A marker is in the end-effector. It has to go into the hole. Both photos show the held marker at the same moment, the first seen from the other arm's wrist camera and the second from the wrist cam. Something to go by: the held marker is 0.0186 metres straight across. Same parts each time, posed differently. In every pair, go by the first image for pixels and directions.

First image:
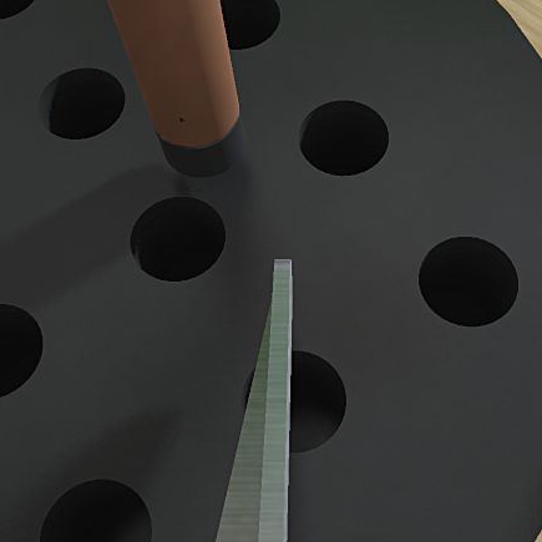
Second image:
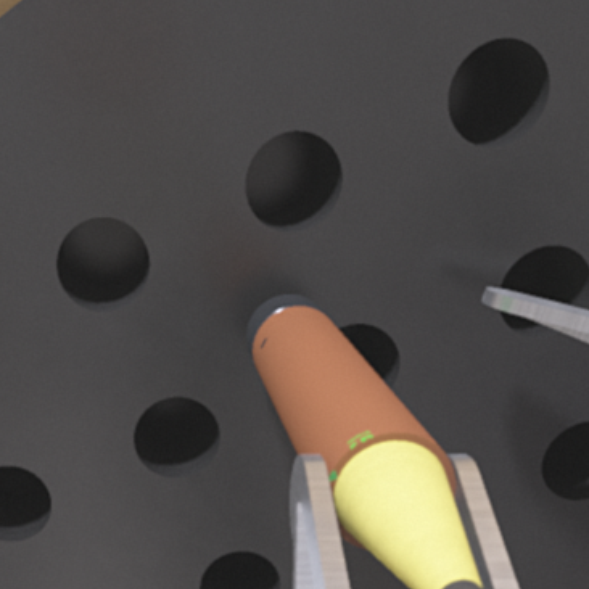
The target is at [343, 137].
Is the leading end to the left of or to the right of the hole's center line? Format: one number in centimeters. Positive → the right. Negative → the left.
-3.22
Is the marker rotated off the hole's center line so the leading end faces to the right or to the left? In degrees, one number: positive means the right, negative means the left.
0
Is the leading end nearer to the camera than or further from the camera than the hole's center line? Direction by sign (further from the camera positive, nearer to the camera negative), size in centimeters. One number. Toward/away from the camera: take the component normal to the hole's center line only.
-0.25
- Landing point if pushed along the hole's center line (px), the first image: [209, 161]
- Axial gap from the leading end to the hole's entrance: 0.67 cm

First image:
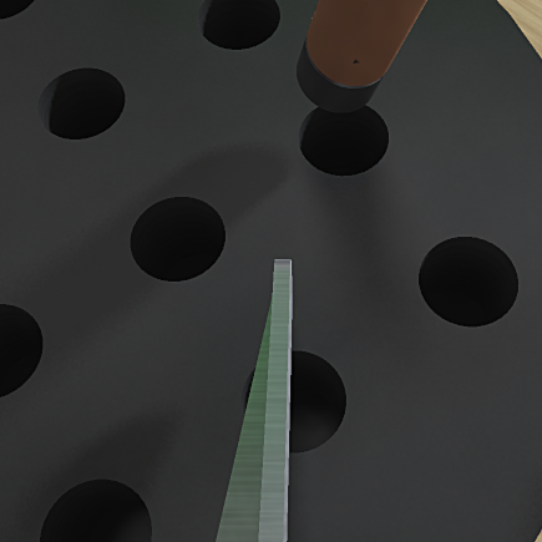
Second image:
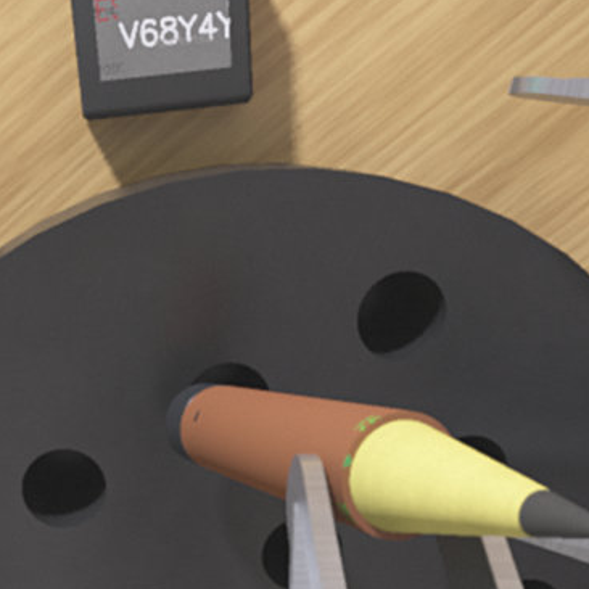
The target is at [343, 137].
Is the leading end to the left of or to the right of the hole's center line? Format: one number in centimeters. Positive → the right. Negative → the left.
-0.19
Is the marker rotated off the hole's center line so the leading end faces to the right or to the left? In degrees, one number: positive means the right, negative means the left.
-13
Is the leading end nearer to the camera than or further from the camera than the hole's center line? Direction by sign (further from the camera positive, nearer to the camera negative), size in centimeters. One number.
0.76
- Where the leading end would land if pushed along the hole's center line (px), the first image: [335, 110]
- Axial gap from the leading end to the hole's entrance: 1.22 cm
